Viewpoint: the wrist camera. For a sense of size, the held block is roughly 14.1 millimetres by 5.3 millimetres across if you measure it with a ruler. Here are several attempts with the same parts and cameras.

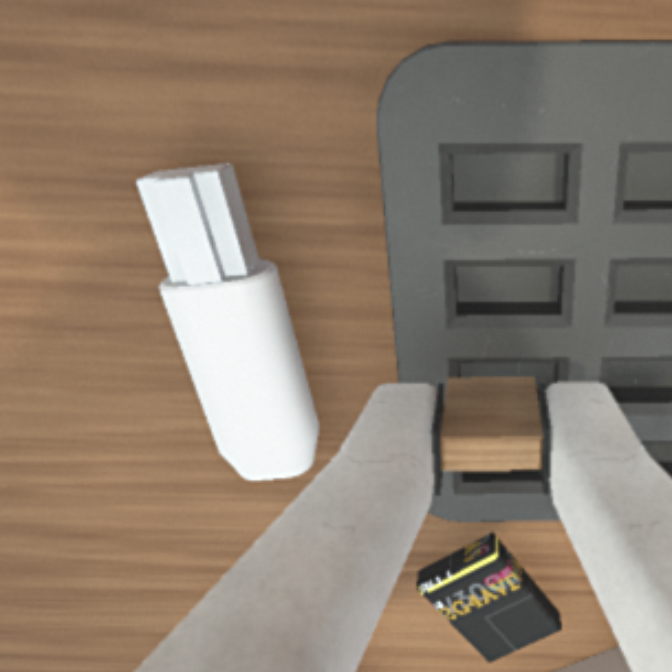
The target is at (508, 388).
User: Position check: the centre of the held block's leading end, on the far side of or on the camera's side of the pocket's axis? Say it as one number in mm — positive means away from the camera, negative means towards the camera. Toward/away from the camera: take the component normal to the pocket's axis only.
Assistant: 0.2
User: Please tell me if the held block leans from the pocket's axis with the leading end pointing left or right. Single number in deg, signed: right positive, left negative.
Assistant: 0.5
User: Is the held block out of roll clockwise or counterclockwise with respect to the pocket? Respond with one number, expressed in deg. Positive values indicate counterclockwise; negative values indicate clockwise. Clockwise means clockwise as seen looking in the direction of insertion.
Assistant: 0.0
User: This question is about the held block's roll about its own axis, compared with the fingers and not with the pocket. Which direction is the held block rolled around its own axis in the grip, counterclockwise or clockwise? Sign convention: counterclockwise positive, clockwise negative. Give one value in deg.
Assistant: 0.0
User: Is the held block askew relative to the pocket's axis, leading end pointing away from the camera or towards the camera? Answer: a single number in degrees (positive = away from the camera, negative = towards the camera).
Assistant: 2.1
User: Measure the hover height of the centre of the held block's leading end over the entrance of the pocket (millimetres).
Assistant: 0.3 mm

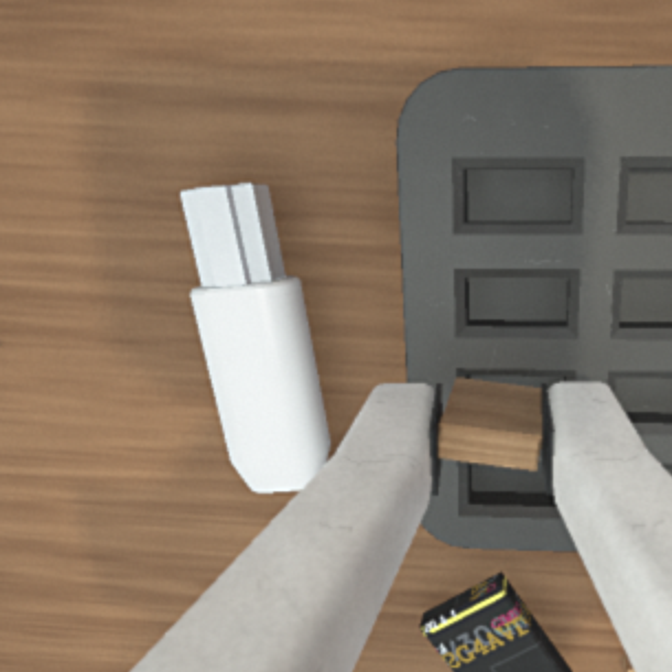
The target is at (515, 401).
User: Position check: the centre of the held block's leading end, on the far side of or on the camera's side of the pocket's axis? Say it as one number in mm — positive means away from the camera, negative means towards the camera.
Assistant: -0.4
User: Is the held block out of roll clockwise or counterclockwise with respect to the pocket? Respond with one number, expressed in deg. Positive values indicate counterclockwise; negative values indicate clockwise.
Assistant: -6.7
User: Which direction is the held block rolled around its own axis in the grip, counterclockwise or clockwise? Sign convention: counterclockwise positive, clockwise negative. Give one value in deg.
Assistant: -6.8
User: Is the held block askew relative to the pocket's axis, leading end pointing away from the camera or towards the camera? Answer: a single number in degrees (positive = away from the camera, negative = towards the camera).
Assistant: -3.2
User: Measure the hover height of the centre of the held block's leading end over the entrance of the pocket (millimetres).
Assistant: 0.3 mm

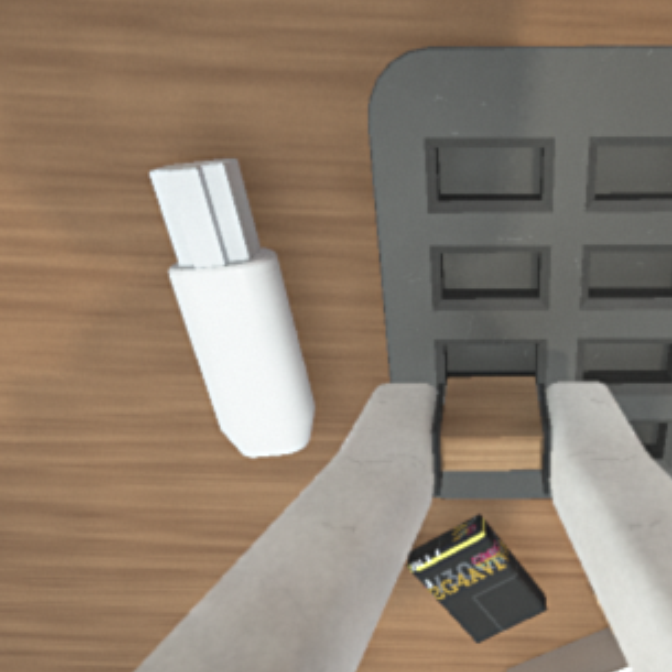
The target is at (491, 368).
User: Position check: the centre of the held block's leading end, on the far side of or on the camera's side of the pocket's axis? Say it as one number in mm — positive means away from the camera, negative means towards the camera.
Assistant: 0.0
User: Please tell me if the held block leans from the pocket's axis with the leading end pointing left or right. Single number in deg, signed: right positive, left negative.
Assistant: 0.0
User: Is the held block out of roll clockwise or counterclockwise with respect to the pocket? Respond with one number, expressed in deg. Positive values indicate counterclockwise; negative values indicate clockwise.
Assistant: 0.0
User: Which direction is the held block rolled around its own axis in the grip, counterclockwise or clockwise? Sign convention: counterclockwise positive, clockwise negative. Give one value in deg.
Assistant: 0.0
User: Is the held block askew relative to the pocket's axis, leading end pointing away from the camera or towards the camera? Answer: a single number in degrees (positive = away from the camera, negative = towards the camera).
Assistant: 0.0
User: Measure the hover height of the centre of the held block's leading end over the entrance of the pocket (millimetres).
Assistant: 9.2 mm

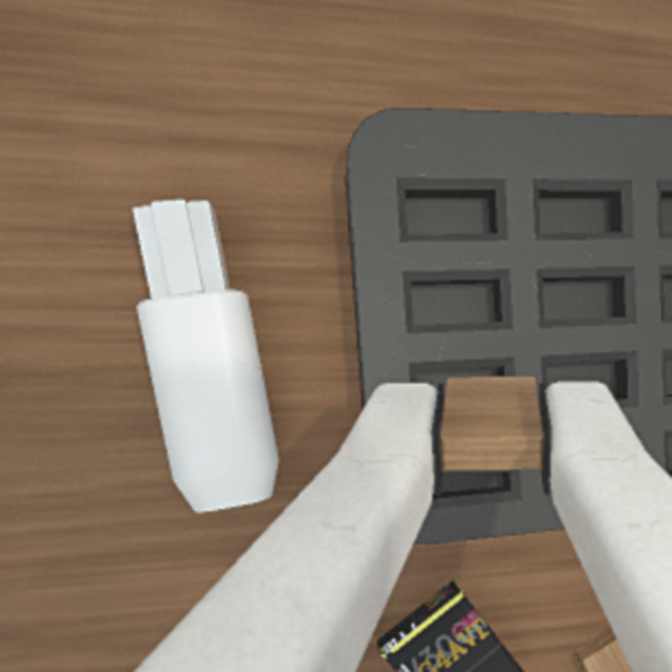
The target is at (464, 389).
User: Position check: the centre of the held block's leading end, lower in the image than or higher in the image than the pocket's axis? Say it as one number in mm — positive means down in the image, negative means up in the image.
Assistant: -0.1
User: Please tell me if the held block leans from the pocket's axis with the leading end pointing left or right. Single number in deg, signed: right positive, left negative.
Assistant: 12.0
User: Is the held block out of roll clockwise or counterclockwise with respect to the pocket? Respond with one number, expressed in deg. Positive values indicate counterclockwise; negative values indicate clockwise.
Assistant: 0.0
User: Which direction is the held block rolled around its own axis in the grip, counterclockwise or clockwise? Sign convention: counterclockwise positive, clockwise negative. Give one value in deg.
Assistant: 0.0
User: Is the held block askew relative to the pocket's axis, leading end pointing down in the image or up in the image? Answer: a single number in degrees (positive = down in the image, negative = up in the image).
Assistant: -24.0
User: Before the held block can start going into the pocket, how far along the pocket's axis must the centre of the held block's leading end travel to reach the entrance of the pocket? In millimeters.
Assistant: Can't tell exactly when looking along the axis: probably 11 to 24 mm. A look from the side would help.

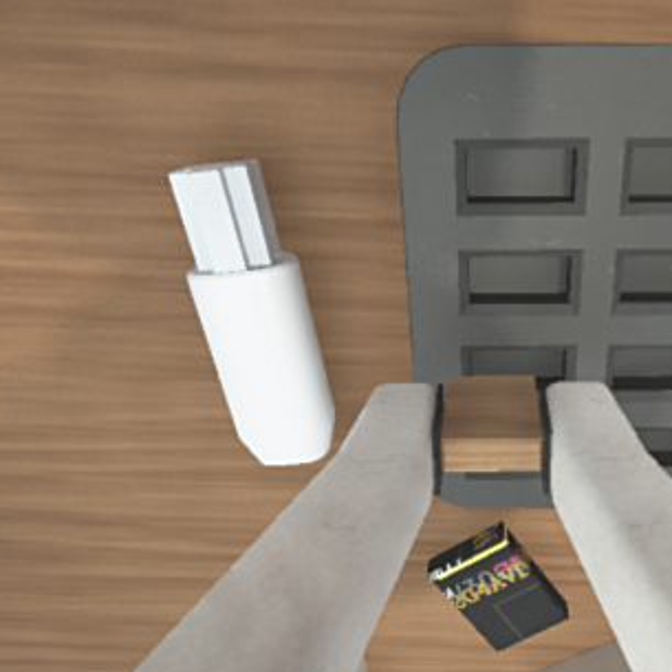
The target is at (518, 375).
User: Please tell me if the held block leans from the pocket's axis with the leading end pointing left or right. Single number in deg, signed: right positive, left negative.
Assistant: -0.3
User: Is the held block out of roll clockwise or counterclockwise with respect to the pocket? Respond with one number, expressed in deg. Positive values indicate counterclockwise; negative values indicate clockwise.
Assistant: 0.0
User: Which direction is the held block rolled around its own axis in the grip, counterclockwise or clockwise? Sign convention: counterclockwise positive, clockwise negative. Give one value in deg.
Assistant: 0.0
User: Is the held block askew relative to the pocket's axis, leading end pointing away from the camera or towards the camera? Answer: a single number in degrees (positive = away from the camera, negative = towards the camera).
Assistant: -0.8
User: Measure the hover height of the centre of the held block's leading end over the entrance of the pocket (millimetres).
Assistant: 5.5 mm

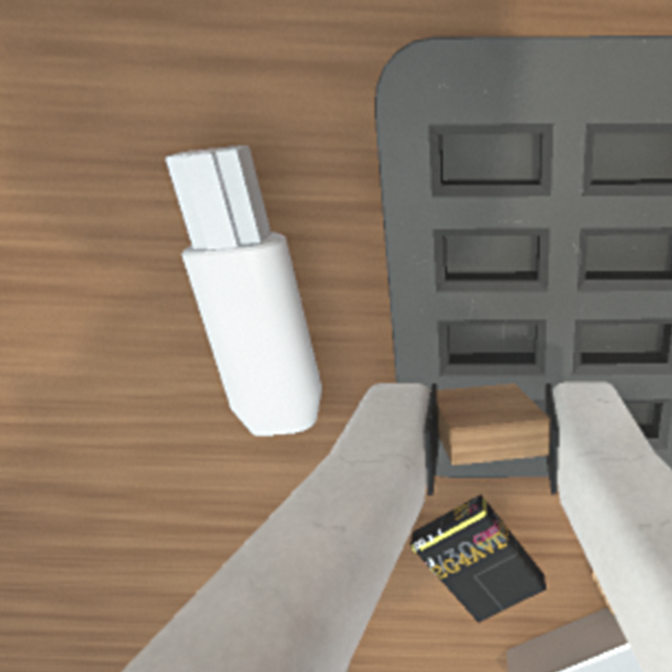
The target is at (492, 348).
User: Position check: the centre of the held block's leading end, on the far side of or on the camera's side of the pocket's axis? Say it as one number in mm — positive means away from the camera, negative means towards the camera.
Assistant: 3.3
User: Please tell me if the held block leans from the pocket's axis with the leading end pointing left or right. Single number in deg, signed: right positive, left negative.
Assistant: -12.3
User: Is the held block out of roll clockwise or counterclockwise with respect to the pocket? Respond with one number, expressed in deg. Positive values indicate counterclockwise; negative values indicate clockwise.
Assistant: 0.0
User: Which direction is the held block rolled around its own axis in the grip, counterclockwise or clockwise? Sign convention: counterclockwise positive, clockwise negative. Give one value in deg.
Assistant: 1.0
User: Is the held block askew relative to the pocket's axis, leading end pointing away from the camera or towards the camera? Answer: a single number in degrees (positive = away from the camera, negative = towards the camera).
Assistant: 9.9
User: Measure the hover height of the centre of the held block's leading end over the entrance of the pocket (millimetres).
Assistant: 15.8 mm

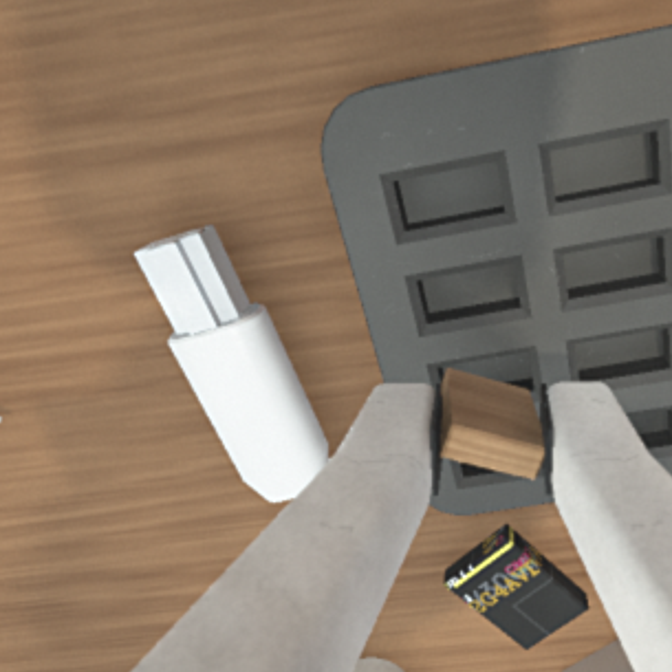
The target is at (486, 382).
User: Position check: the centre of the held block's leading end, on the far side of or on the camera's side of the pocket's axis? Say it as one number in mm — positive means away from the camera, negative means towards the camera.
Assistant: -2.7
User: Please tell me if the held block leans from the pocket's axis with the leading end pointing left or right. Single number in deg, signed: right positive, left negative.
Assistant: -4.9
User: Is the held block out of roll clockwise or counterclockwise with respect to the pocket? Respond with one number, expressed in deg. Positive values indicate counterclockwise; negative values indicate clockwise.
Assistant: -28.9
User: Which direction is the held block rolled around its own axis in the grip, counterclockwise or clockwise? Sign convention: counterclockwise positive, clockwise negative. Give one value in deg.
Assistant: -19.0
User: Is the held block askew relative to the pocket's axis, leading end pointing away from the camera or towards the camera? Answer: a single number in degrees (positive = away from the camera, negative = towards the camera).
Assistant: 1.2
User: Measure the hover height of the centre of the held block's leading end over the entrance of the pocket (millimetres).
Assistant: 9.5 mm

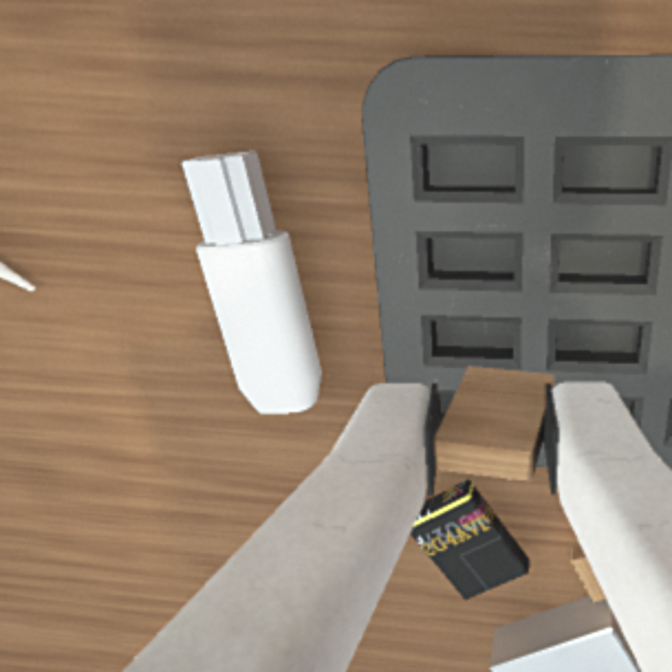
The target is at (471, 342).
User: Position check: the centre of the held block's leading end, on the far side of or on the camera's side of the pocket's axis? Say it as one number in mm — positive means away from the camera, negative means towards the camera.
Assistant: -5.2
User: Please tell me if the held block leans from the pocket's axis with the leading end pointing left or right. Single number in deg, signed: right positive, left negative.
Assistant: 4.8
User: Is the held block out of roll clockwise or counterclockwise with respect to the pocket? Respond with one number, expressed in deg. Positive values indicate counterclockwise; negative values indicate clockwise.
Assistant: 0.0
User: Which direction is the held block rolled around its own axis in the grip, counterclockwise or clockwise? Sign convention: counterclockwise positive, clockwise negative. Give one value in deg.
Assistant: 1.5
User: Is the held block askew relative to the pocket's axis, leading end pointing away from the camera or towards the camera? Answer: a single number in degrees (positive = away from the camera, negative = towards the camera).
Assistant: -10.3
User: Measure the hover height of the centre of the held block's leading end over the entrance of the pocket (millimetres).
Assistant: 23.8 mm
